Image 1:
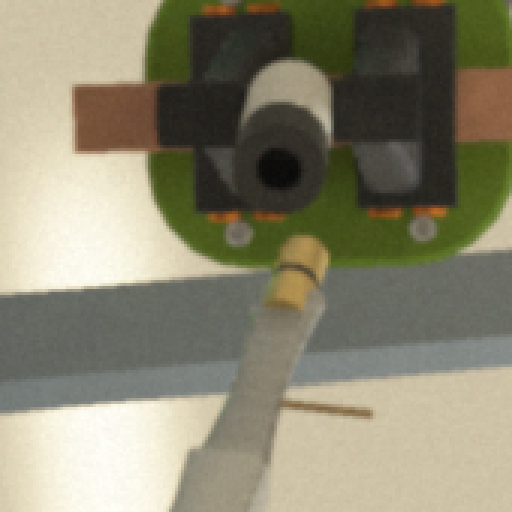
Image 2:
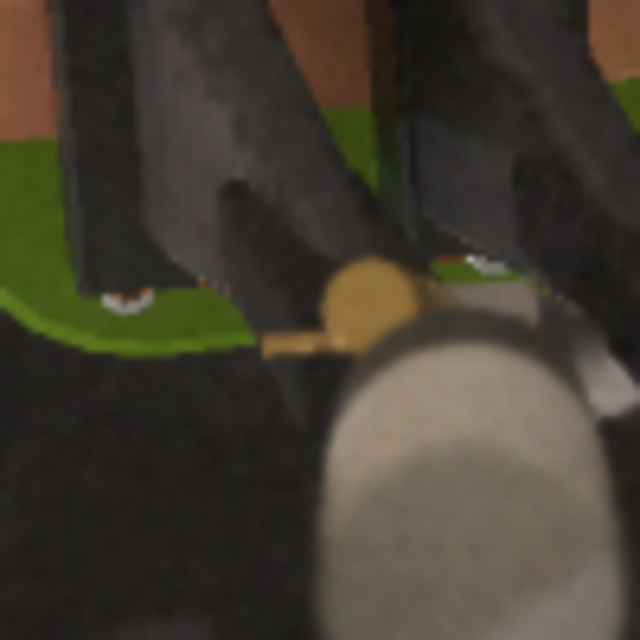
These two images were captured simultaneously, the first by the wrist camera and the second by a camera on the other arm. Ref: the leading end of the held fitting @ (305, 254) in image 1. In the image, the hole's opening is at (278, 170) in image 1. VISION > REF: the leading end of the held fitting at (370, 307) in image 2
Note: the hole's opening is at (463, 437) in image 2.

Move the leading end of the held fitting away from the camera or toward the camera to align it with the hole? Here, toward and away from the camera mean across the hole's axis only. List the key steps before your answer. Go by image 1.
Image 1: tip at (305, 254), hole at (278, 170)
Image 2: tip at (370, 307), hole at (463, 437)
Let g be the gap along the axis, d the offset away from image 1's camera, and s the offset to the right in image 1
s ≈ 3.8 mm
In image 1 it looks 7.2 mm out along the axis: 0.35 g + 0.94 d - 0.03 s = 7.2
In image 2 it looks 6.1 mm out along the axis: 0.21 g - 0.96 d - 0.17 s = 6.1
Solving: g = 25.1 mm, d = -1.5 mm
Answer: Away
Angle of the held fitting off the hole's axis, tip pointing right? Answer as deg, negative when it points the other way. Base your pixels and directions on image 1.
7
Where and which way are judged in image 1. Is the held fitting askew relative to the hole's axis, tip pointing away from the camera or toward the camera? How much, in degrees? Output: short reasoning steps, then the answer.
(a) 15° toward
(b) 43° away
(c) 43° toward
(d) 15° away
Tip at (305, 254)
30 mm back along its center line: (228, 478)
If it were straight, that would be at (287, 407)
The difference has a component of 87.6 px away from the camera
At about 11.12 px/mm, that's 87.6 / 11.12 = 7.9 mm
Its rear end leans asin(7.9 / 30) = 15° that way, so its tip points toward the camera
Answer: a
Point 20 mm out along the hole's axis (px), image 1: (266, 242)
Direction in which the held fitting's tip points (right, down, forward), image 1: [0.27, -0.64, 0.72]
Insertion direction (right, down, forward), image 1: [0.13, -0.45, 0.88]
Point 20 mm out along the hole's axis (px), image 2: (458, 342)
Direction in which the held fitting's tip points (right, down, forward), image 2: [-0.19, -0.18, -0.96]
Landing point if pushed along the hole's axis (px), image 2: (359, 421)
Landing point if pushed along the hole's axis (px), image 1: (316, 161)
